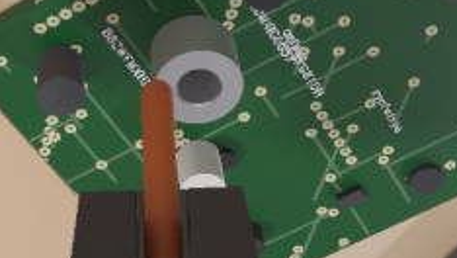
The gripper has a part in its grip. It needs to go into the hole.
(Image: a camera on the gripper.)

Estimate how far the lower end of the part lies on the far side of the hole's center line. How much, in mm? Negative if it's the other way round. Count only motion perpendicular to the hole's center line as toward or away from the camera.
-3.6
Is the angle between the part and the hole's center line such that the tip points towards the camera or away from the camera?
Towards
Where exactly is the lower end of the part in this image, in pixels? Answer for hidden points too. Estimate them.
(156, 83)
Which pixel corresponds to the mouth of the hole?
(198, 88)
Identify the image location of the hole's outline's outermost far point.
(200, 105)
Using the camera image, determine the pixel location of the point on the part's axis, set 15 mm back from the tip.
(160, 170)
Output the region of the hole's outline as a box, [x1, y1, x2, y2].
[177, 70, 219, 105]
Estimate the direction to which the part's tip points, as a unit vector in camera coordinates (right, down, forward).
[-0.03, -0.80, 0.60]
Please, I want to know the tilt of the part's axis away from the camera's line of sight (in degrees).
50
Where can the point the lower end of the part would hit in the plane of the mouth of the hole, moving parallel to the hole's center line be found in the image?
(155, 73)
